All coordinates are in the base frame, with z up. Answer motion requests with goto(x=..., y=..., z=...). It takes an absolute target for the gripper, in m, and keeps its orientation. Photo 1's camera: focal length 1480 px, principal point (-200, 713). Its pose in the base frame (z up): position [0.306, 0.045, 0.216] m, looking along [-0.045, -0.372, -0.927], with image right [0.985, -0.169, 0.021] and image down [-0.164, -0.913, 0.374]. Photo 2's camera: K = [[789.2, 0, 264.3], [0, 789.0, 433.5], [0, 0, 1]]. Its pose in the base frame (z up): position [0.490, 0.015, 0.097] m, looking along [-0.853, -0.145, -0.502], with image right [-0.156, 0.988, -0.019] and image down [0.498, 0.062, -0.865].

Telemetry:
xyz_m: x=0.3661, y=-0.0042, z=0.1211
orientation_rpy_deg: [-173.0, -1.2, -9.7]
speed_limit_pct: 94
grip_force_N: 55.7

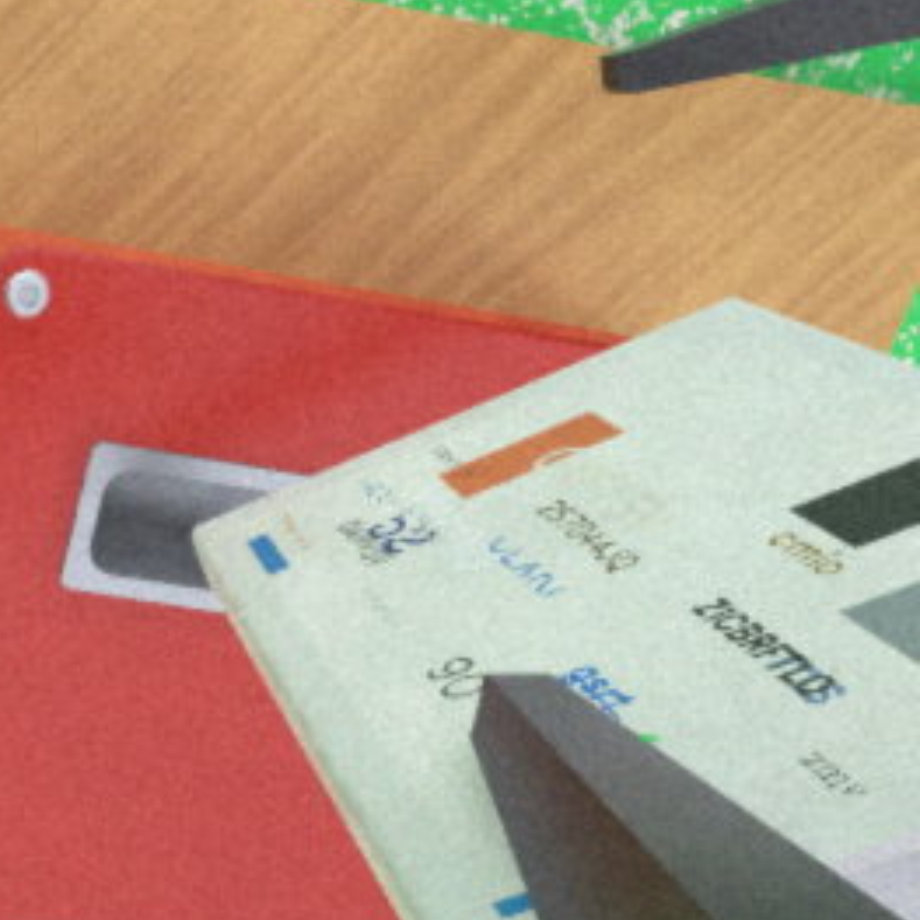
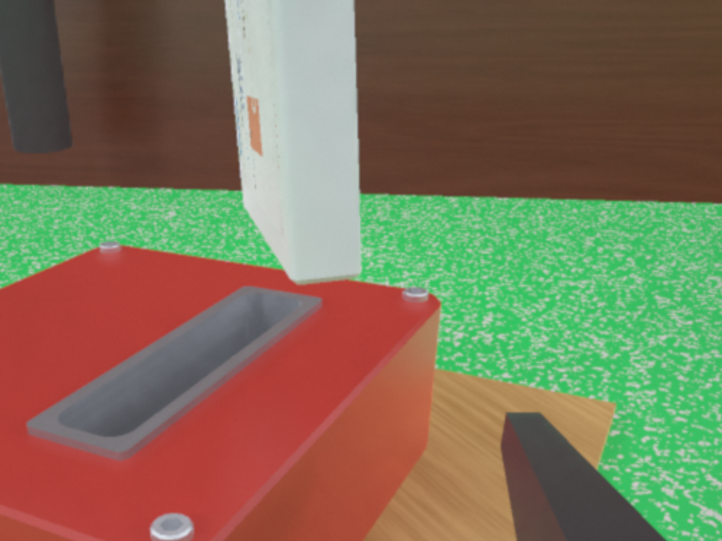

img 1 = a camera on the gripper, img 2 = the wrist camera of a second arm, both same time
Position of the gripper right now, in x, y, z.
x=0.3661, y=-0.0042, z=0.1211
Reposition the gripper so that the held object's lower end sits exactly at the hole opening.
goto(x=0.3608, y=-0.0215, z=0.0987)
